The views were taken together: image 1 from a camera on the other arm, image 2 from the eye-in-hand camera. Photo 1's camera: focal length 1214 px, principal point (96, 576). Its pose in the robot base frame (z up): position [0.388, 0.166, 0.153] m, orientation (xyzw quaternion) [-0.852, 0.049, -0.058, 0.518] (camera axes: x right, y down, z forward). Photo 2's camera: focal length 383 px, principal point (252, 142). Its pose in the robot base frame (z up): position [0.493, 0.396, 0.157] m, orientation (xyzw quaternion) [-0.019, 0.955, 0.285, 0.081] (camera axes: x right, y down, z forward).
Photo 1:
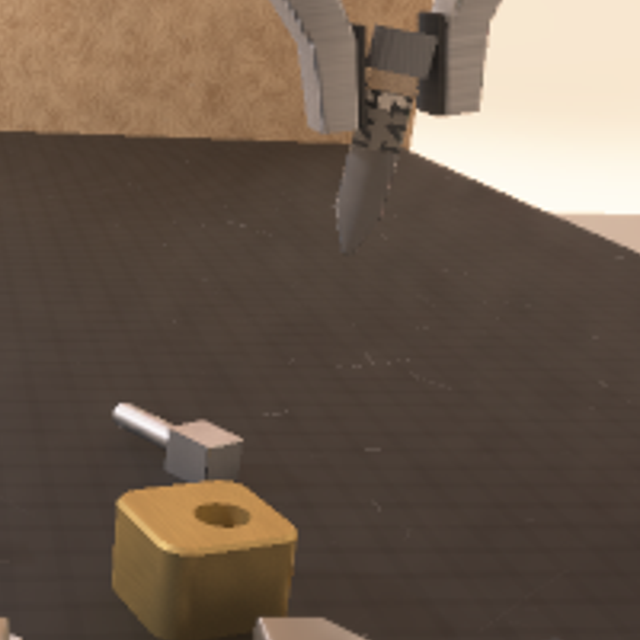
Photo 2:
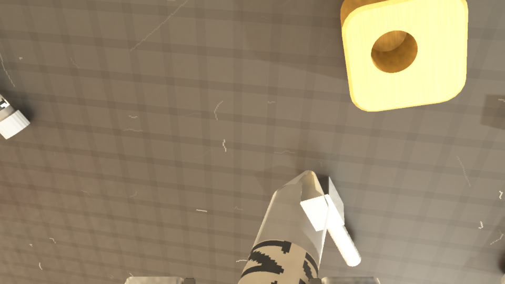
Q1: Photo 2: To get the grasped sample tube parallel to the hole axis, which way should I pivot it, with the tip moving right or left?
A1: left
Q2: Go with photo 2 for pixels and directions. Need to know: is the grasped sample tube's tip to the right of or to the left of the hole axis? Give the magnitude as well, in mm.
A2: left, 25.5 mm
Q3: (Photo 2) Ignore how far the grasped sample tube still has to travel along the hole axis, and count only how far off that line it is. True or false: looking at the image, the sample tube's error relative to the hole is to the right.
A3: False
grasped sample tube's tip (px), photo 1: (347, 253)
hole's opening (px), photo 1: (222, 515)
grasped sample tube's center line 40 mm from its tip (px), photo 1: (394, 75)
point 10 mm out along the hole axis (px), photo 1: (226, 479)
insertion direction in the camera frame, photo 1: [-0.05, 0.89, 0.46]
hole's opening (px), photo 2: (394, 52)
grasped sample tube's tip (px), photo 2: (309, 175)
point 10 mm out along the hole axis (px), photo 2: (398, 63)
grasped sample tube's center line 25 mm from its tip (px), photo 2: (282, 269)
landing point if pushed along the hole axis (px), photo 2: (317, 61)
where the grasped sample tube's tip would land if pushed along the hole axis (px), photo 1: (311, 506)
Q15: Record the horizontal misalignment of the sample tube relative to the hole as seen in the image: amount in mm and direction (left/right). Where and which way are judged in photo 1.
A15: 22.5 mm right
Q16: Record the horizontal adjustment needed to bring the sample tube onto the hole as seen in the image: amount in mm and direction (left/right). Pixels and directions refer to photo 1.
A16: 22.5 mm left
